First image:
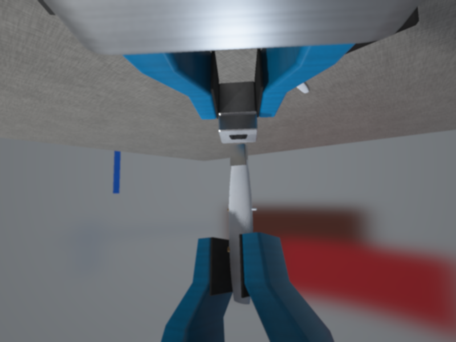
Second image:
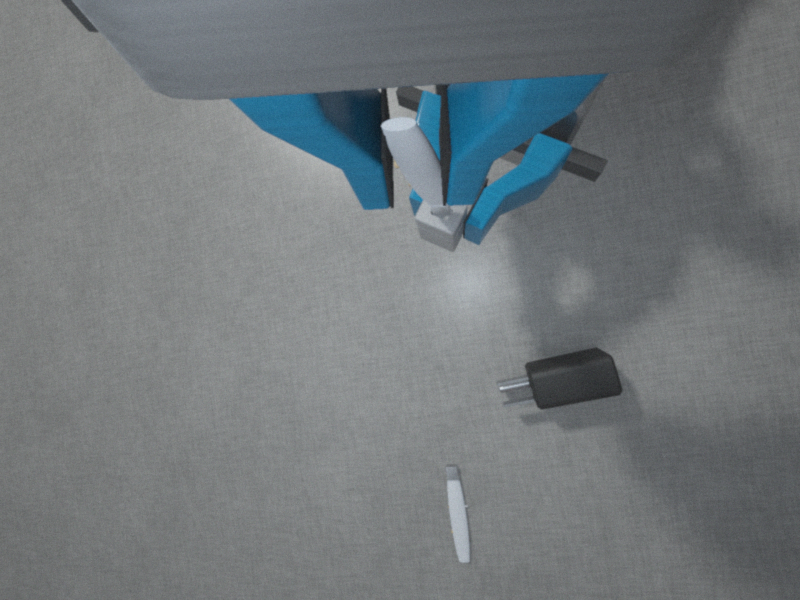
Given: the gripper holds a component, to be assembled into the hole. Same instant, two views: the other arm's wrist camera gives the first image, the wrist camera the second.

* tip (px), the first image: [239, 145]
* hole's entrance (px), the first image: [238, 137]
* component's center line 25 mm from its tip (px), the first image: [240, 204]
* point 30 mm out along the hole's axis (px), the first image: [240, 207]
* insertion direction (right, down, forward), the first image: [-0.01, -0.96, 0.28]
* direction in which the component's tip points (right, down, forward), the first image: [-0.01, -0.99, 0.12]
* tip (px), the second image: [441, 207]
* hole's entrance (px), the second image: [440, 211]
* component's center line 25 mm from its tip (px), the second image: [429, 185]
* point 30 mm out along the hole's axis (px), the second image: [436, 170]
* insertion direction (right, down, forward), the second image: [0.14, 0.16, 0.98]
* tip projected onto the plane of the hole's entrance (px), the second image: [441, 211]
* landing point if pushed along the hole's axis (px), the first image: [239, 137]
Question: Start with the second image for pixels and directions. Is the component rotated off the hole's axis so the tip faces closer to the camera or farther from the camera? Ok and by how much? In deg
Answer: 8° farther
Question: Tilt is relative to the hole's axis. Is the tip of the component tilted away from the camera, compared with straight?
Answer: Yes
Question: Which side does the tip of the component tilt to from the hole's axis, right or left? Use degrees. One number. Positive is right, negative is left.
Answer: 6
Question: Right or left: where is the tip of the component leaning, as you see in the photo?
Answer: right
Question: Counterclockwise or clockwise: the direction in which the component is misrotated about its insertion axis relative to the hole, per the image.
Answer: counterclockwise
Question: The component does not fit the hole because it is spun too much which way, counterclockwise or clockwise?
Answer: counterclockwise
